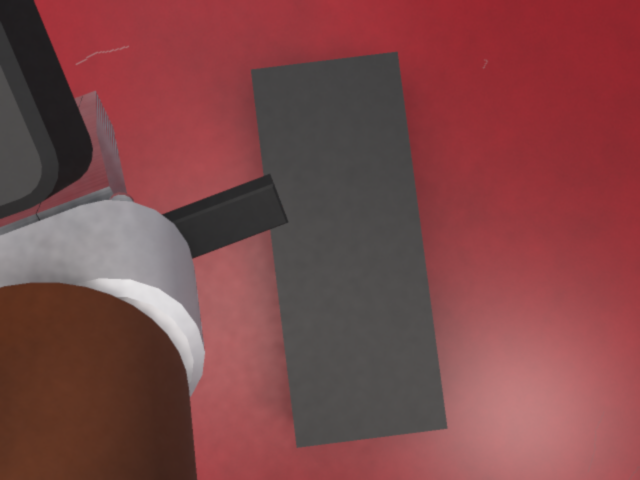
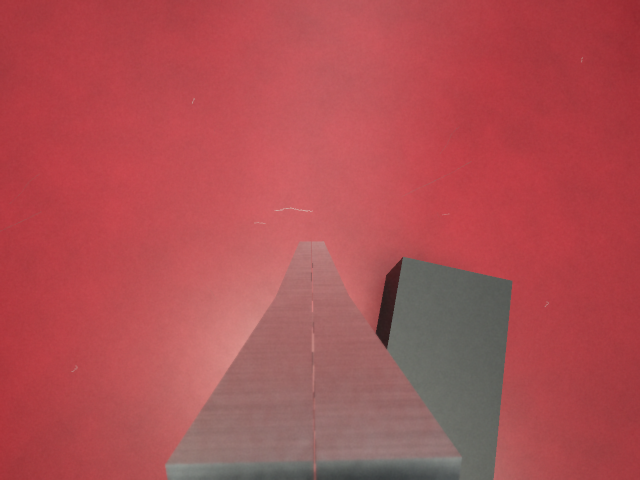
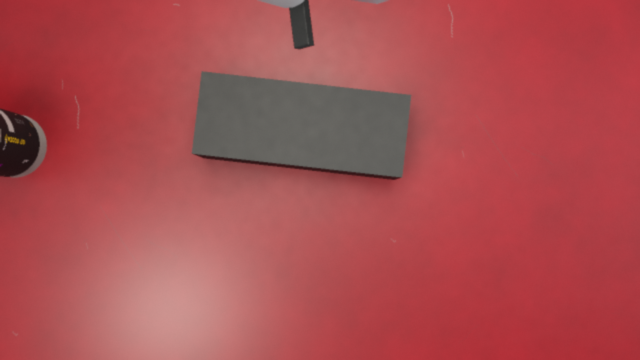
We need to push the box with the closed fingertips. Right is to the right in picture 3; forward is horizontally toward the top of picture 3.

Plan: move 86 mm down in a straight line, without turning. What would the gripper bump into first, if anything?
Nothing
